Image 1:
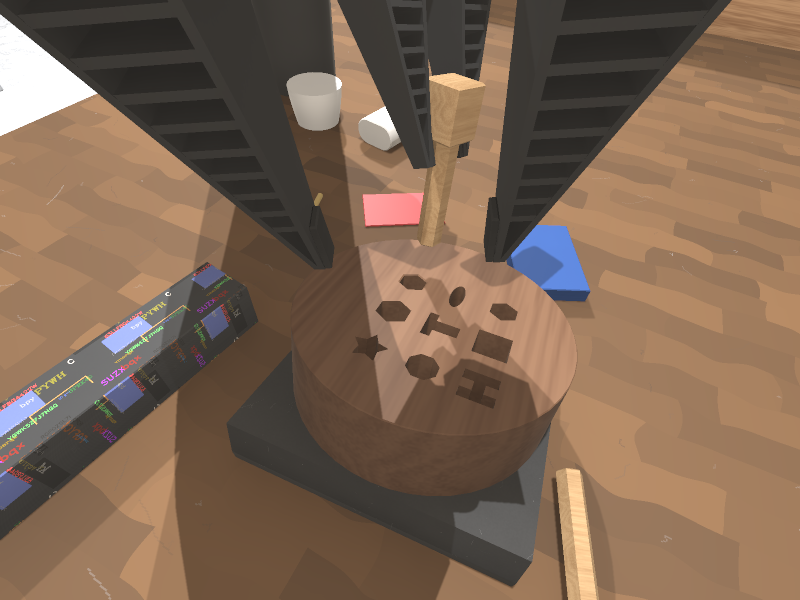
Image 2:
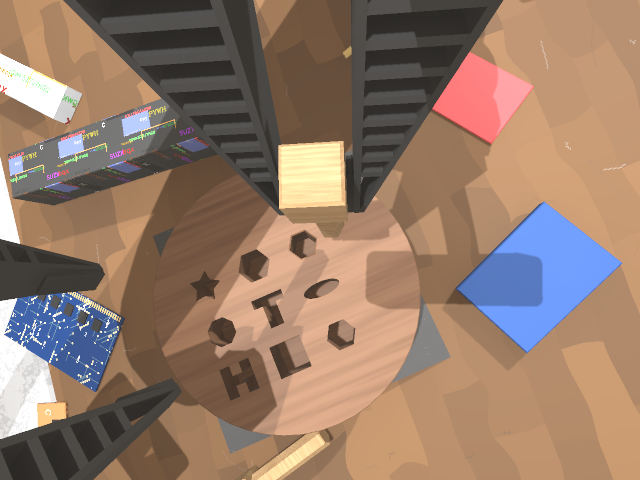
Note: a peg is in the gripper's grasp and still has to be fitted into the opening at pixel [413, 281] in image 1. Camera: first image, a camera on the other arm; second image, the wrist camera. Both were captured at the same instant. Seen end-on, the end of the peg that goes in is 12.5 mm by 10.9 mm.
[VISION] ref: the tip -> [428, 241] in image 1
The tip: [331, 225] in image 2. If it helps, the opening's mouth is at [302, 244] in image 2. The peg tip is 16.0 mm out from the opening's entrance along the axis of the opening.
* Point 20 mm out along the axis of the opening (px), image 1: [418, 248]
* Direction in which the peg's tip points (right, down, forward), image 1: [-0.11, 0.76, 0.64]
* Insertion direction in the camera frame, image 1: [-0.13, 0.78, 0.61]
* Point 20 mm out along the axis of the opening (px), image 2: [298, 238]
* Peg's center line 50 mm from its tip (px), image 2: [320, 199]
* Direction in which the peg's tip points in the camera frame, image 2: [0.10, 0.14, 0.99]
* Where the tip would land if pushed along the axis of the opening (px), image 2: [332, 232]
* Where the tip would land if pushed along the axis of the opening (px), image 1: [423, 266]
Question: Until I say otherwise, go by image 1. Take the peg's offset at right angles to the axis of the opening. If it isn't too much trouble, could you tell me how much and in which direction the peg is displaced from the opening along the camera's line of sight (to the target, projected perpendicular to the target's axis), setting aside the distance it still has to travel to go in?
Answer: 15.5 mm away from the camera
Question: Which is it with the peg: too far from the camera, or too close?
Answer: Too far from the camera, 15.5 mm.
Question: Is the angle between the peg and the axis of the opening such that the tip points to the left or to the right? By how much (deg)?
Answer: Right, 1°
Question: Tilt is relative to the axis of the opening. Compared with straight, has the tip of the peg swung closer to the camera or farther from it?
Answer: farther
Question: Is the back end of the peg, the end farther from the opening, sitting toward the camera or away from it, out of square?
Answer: Toward the camera
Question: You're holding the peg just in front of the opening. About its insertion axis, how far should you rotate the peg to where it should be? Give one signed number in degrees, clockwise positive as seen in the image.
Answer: -22°
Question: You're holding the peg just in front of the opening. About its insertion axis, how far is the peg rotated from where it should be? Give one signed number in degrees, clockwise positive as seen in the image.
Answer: +22°
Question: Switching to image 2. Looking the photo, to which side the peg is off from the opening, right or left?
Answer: Right
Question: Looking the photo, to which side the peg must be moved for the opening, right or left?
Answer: Left
